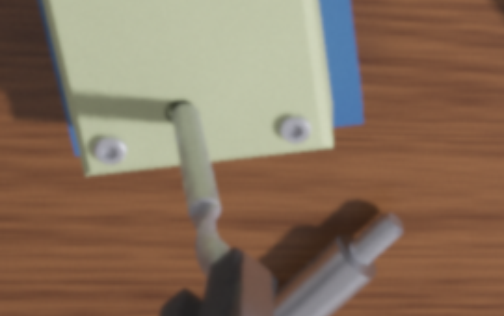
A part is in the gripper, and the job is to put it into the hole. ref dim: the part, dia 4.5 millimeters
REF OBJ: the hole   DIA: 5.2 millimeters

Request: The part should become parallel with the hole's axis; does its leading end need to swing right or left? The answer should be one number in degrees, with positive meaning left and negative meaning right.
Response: -10
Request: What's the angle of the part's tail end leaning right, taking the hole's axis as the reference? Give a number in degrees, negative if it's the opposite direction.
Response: 10
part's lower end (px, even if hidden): (185, 114)
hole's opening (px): (180, 113)
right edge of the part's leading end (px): (196, 115)
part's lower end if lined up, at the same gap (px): (180, 114)
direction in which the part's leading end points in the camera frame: [-0.31, -0.44, 0.84]
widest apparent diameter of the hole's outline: 33 px
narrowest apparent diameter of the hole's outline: 28 px
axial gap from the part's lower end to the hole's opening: 0.5 mm
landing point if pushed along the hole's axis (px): (185, 113)
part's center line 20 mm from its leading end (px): (198, 179)
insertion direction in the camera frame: [-0.14, -0.44, 0.89]
